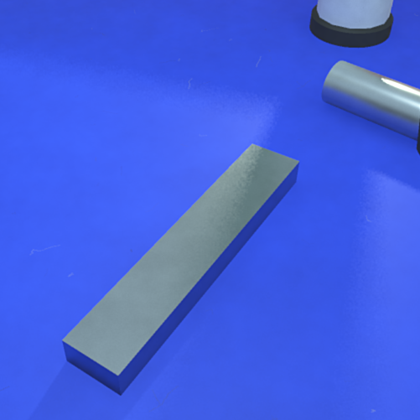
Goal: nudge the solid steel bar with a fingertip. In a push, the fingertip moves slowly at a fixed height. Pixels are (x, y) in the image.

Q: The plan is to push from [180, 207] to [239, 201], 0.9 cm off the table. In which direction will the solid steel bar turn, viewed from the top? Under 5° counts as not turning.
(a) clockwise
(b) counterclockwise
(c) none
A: a
